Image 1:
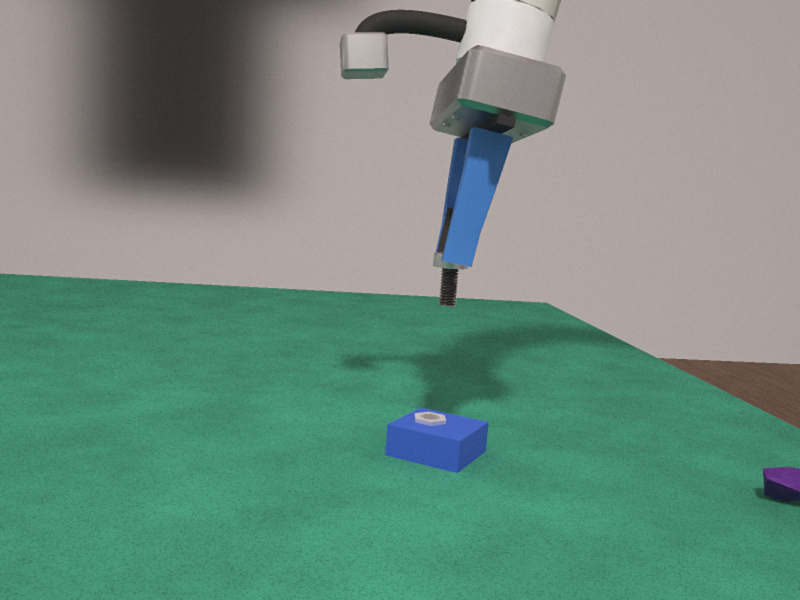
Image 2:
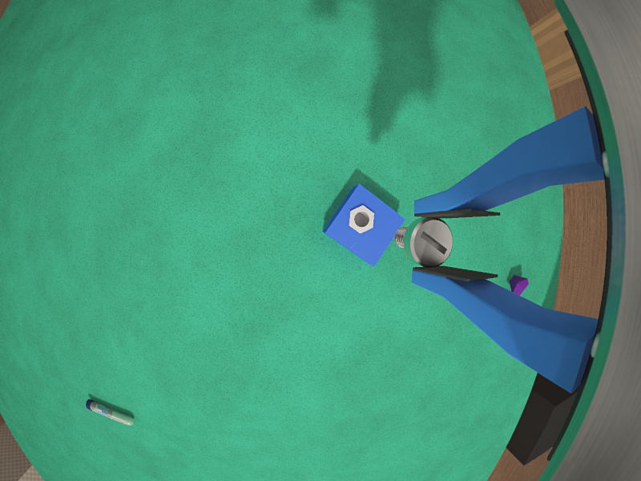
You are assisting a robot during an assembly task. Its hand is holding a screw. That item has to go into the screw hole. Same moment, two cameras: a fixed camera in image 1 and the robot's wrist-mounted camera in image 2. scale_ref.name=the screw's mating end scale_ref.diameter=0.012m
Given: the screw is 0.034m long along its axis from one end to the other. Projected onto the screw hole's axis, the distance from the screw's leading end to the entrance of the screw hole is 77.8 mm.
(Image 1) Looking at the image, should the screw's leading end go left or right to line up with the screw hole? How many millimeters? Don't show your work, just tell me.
Left, 5.3 mm
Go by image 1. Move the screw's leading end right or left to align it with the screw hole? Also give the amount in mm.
Left, 5.3 mm
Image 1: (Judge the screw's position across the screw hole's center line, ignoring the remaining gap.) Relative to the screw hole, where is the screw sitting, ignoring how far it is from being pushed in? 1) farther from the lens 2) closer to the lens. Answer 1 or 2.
2
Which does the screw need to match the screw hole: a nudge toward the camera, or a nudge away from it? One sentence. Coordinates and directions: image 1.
It needs a nudge away from the camera.
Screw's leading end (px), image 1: (447, 305)
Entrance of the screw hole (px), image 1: (430, 416)
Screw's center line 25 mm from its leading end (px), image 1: (450, 267)
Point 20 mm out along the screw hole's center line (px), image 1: (432, 388)
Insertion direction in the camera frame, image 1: [-0.07, 0.99, 0.14]
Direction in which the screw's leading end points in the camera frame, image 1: [-0.07, 0.99, 0.14]
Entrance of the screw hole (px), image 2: (361, 219)
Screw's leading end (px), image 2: (403, 237)
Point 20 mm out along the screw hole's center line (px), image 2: (368, 219)
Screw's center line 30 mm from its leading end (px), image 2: (429, 242)
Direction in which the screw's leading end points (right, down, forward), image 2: [-0.11, -0.05, 0.99]
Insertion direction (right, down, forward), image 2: [-0.11, -0.05, 0.99]
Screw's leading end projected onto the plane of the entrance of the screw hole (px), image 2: (365, 230)
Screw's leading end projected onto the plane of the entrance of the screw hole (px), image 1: (437, 421)
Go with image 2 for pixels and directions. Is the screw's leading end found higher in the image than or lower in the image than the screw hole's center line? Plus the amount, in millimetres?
Lower, 8.7 mm
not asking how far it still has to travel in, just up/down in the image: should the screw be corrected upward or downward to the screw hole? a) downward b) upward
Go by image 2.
b
